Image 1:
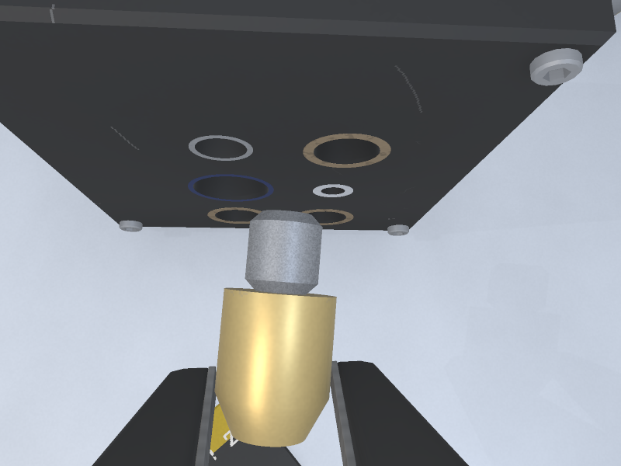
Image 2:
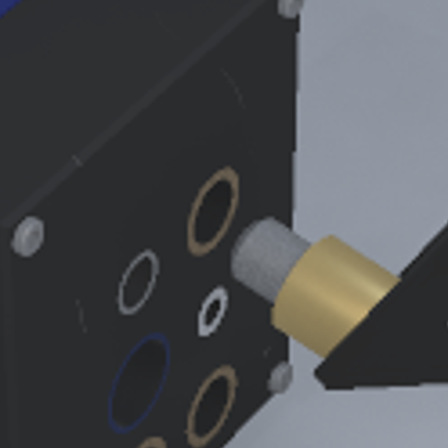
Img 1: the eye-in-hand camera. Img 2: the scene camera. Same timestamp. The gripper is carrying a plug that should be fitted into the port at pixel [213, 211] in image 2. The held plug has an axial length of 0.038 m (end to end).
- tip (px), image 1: (287, 213)
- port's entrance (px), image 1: (346, 151)
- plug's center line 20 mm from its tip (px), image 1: (277, 326)
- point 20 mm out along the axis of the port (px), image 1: (348, 249)
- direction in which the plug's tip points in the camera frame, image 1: [0.08, -0.99, 0.09]
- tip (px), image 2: (246, 243)
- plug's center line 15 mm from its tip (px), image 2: (310, 285)
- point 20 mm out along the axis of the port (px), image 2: (301, 250)
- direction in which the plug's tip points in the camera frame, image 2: [-0.78, -0.55, 0.31]
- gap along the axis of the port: 15.4 mm
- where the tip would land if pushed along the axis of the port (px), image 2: (177, 213)
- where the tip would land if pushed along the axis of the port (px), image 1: (288, 134)
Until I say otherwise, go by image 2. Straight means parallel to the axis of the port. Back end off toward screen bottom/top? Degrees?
Toward screen bottom, 9°
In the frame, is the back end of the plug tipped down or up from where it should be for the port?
down
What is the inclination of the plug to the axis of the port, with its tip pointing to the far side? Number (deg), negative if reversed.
-3
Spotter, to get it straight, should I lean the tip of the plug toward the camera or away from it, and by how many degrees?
Away from the camera, 3°
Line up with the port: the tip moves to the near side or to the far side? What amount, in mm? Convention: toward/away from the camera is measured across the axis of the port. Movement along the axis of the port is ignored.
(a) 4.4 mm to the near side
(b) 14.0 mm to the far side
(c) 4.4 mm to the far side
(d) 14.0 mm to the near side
b
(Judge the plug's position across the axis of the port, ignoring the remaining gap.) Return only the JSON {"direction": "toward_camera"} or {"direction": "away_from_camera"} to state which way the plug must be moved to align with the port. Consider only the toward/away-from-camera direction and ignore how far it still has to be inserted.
{"direction": "away_from_camera"}
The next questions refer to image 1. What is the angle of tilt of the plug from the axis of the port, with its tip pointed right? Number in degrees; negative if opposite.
5
